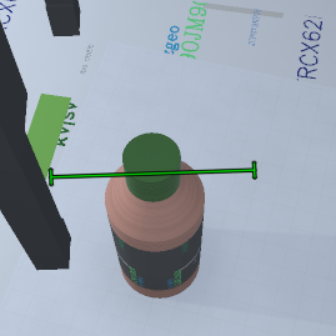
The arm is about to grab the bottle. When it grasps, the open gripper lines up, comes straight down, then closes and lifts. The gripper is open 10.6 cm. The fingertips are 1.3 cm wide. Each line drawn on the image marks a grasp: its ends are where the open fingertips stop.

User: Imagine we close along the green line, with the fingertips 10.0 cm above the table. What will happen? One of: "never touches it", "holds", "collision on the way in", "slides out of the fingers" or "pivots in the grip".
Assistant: holds
